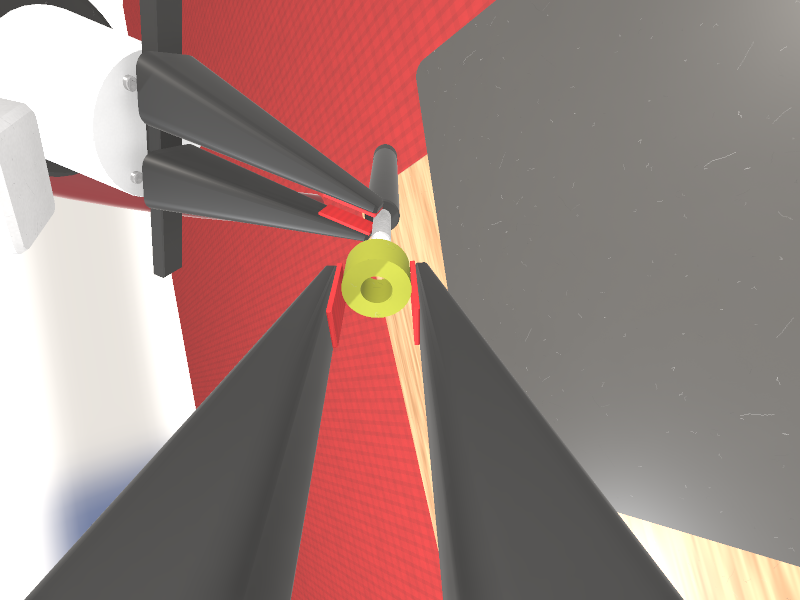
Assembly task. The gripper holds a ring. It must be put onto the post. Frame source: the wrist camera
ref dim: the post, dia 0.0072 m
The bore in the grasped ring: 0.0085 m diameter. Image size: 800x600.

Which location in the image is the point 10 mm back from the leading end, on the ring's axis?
(376, 286)
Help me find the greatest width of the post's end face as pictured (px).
17 px
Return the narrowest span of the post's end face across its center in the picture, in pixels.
15 px
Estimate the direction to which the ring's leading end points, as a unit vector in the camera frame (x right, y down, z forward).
[-0.02, -0.58, 0.82]
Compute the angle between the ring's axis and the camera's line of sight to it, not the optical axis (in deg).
30 deg
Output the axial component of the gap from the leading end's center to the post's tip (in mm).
29 mm
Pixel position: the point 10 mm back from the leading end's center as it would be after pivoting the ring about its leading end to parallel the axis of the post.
(376, 286)
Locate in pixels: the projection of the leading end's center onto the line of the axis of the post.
(378, 283)
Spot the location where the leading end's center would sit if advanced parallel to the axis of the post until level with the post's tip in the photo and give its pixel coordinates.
(380, 226)
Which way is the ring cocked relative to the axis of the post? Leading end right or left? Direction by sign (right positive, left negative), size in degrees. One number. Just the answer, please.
0
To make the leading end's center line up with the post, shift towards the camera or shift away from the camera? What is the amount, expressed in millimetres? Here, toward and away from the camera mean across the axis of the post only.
away, 6 mm
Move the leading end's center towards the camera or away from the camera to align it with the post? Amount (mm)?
away, 6 mm
